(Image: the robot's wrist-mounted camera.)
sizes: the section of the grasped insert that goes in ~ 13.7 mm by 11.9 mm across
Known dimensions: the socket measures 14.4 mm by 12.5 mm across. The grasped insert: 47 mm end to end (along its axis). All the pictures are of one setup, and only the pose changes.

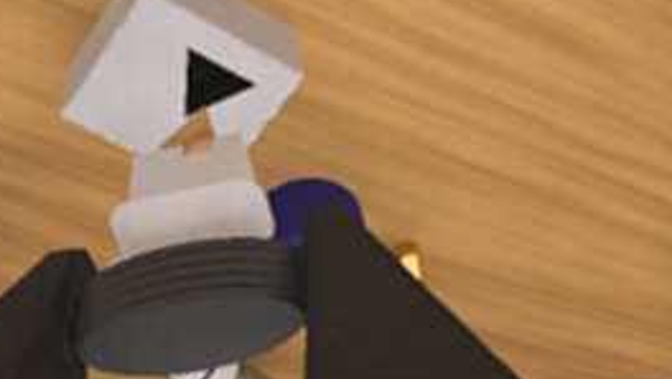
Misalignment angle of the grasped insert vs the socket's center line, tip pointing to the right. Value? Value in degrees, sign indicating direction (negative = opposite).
2
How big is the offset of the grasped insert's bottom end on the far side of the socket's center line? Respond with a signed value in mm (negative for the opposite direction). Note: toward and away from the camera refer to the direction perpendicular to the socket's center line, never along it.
2

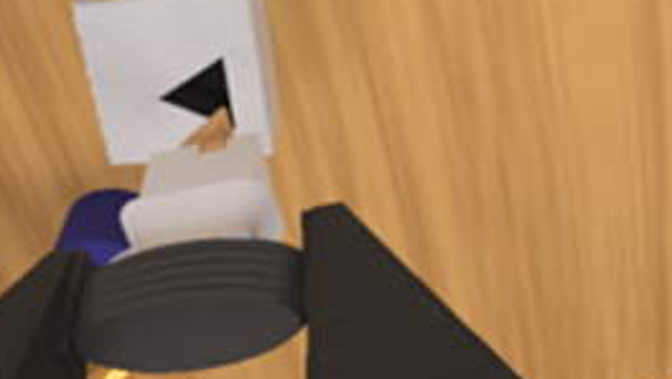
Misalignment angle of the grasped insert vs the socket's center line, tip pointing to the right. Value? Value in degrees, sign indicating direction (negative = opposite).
-2
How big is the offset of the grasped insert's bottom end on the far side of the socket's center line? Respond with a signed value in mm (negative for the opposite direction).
1

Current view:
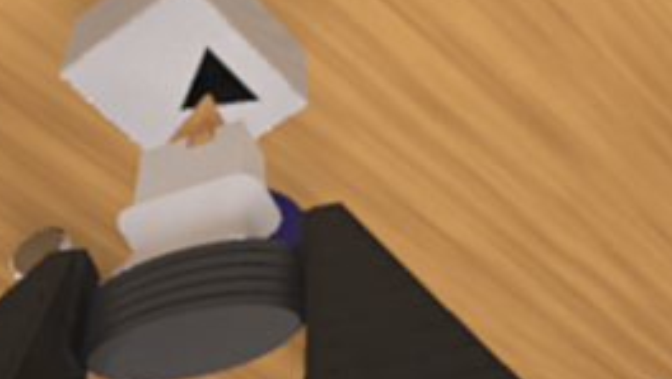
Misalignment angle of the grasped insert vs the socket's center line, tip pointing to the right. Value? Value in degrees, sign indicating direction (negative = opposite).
0
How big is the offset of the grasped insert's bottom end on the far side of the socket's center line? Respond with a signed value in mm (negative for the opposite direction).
-1

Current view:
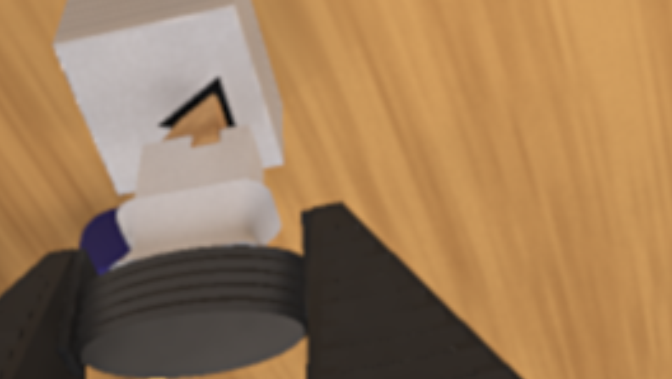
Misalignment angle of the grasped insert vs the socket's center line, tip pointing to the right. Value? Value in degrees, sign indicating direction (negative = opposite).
0
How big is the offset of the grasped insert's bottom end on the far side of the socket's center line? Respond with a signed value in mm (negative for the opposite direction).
0

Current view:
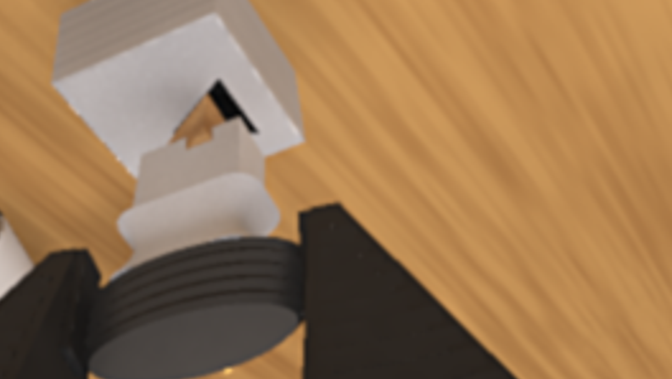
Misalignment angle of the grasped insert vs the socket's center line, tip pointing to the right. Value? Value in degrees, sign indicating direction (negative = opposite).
4
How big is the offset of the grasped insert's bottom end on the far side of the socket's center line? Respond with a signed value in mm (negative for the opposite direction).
-1

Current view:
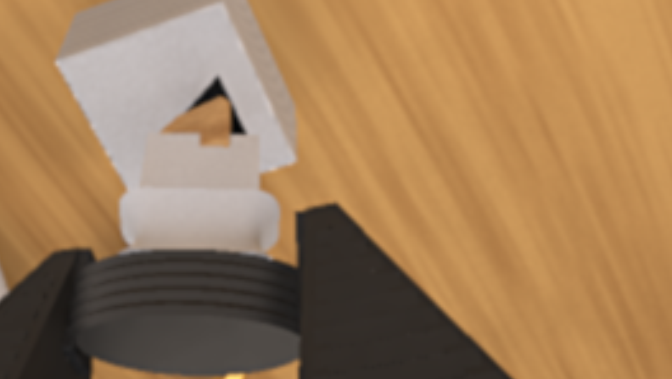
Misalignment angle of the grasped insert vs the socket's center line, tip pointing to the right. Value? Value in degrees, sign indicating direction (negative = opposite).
-2
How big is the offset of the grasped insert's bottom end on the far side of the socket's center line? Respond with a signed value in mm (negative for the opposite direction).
-1
